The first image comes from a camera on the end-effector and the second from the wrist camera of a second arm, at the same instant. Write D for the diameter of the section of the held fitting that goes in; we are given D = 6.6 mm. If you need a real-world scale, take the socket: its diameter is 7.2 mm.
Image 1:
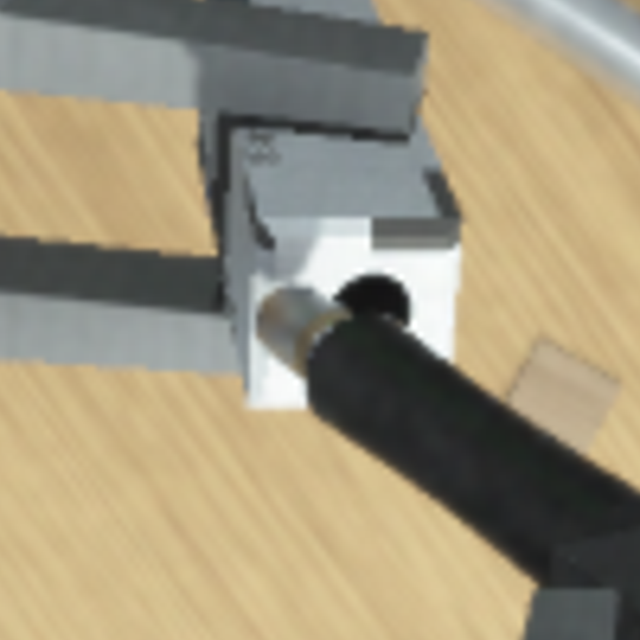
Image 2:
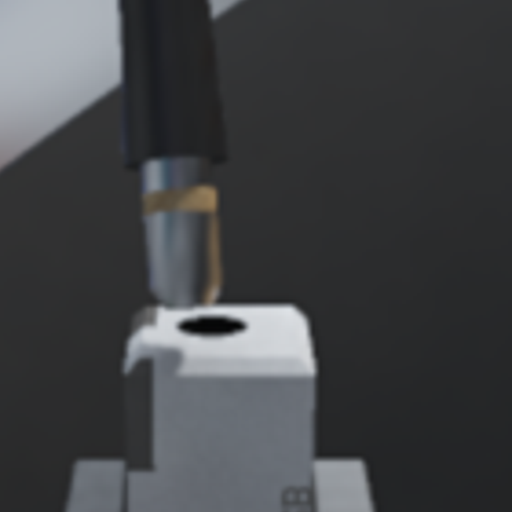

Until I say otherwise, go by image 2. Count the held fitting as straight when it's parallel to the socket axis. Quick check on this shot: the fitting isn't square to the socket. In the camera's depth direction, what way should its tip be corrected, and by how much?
Away from the camera, 21°

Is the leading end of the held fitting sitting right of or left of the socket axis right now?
left

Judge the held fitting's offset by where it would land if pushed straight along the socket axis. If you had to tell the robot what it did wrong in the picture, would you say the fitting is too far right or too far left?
I'd say it's too far left.

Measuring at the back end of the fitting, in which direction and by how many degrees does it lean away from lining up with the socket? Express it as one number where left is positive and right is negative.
+4°

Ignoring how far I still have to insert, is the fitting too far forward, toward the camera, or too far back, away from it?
It's too far forward.

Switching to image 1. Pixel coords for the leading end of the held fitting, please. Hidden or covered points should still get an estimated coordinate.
(279, 312)

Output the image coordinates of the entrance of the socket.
(370, 311)

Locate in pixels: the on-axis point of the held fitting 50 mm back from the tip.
(626, 567)

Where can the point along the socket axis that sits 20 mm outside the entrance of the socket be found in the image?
(407, 425)

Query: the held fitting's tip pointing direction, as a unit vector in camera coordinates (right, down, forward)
[-0.62, -0.41, 0.67]

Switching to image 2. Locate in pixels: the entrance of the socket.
(212, 325)

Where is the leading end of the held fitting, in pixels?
(188, 309)

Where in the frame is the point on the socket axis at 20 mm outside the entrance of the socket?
(211, 126)

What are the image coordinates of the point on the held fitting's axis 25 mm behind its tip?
(167, 43)

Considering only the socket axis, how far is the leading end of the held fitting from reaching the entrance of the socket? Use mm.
4.5 mm

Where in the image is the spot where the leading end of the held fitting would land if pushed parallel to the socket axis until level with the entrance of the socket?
(188, 355)

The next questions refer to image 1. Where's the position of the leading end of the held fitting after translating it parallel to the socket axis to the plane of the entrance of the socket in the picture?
(273, 288)
